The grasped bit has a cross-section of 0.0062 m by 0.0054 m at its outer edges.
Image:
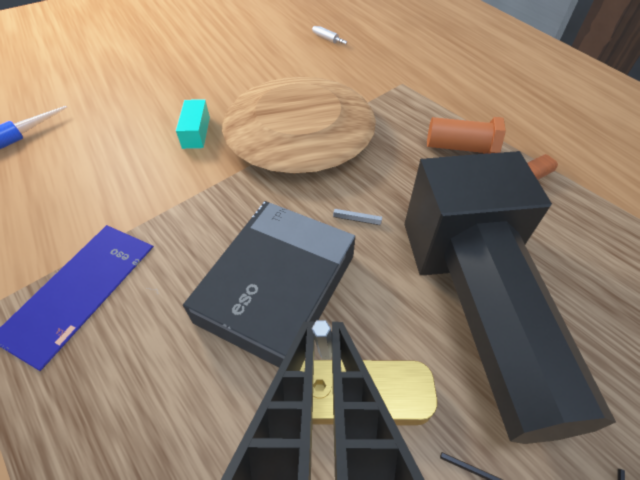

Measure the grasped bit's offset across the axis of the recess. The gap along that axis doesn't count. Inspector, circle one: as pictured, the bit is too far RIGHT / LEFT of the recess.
Right
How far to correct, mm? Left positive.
2.9 mm
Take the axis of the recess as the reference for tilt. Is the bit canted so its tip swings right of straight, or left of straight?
Right
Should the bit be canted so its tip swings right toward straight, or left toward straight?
Left
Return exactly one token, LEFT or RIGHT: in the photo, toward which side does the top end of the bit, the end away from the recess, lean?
LEFT
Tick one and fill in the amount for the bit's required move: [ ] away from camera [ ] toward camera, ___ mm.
Away from camera, 1.1 mm
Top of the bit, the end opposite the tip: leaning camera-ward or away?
Camera-ward
